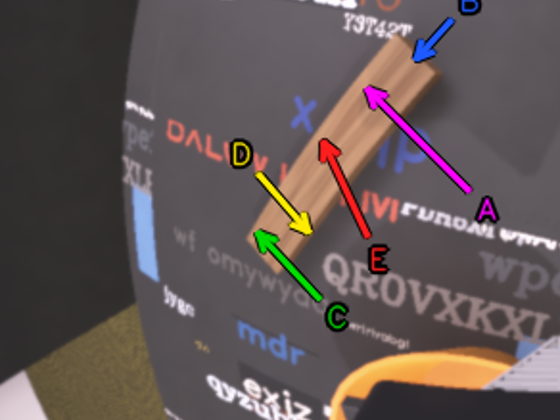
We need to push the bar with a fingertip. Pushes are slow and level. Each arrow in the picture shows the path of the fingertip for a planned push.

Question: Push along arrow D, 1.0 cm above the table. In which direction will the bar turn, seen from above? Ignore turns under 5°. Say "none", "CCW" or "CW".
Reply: CCW
